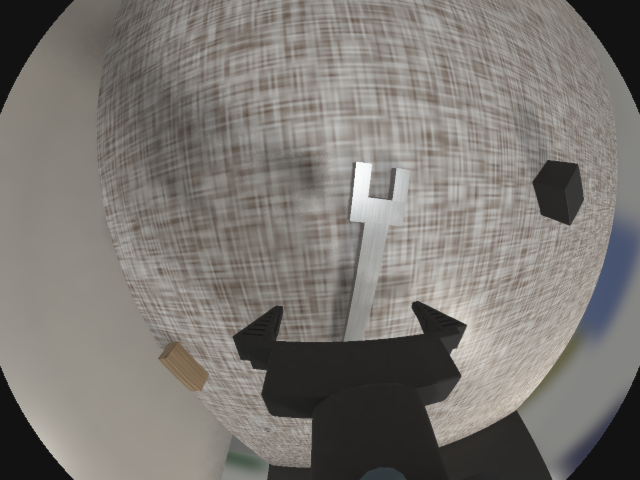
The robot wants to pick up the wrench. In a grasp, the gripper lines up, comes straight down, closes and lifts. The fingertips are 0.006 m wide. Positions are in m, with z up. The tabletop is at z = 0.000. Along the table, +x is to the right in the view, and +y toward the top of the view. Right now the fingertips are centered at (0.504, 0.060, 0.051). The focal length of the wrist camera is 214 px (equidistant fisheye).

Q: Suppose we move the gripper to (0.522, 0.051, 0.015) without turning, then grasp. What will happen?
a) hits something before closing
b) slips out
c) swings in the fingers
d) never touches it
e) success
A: d
